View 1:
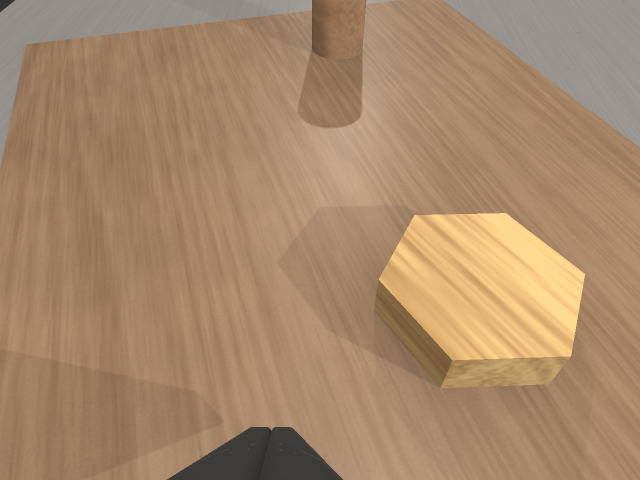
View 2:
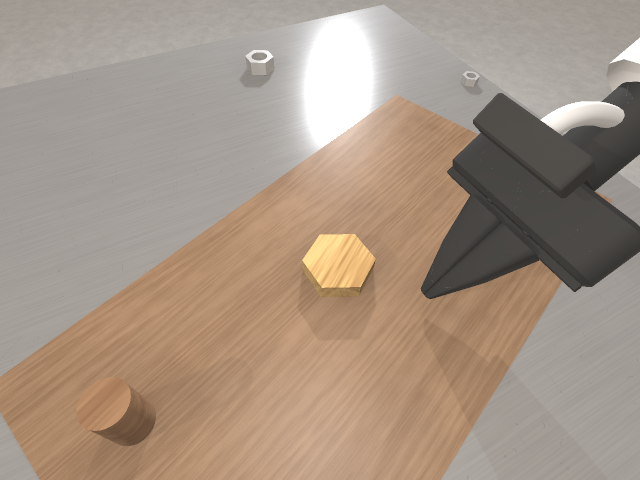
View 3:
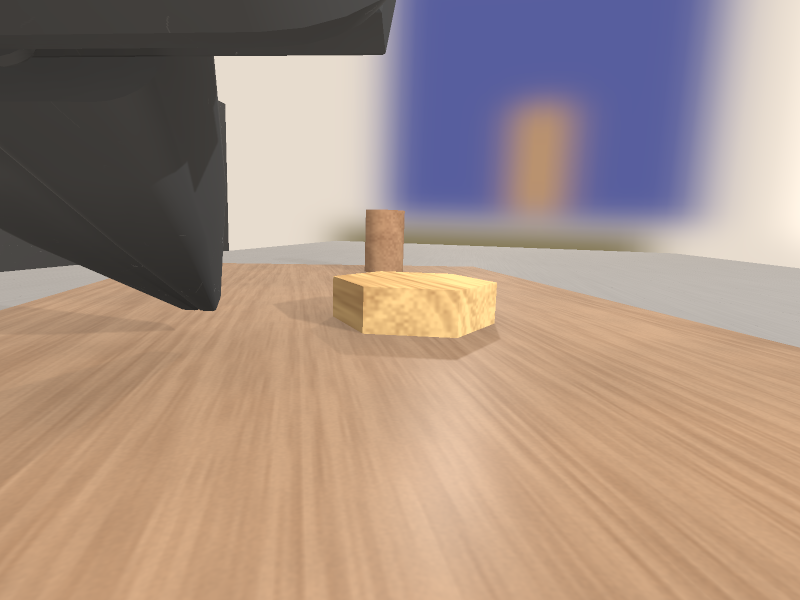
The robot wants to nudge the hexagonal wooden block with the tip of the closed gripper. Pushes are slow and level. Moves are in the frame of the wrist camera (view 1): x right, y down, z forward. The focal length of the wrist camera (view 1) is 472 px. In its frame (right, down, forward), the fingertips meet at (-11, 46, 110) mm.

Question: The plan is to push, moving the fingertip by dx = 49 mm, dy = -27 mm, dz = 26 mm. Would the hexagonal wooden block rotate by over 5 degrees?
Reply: No.
